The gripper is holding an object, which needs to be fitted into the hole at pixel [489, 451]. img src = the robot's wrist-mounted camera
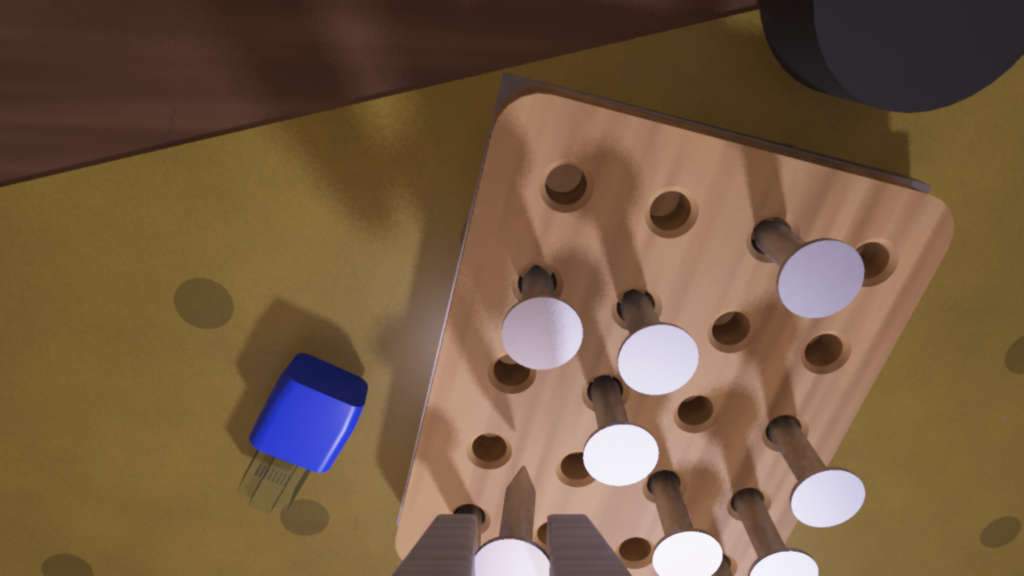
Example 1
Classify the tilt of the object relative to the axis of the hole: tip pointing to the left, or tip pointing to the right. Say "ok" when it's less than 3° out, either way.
Right

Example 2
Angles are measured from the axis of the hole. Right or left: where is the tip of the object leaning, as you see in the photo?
right

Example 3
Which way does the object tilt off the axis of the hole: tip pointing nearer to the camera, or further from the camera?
Further

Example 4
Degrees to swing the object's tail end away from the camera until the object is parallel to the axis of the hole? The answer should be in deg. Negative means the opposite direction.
5

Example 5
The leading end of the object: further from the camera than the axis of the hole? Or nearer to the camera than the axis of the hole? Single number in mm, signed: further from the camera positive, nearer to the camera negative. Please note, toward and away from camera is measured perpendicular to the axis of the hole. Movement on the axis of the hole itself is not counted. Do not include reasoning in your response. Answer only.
0

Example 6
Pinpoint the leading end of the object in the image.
(523, 467)

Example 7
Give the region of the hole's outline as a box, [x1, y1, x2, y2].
[471, 436, 506, 465]

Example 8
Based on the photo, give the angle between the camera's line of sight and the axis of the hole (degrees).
38

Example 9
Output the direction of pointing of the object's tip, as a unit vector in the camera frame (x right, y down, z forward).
[0.08, -0.31, 0.95]

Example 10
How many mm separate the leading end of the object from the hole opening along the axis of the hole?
5 mm

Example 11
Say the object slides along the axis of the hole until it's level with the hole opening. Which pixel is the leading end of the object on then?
(523, 452)

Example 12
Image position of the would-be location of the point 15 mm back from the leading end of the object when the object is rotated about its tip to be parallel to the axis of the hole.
(525, 521)
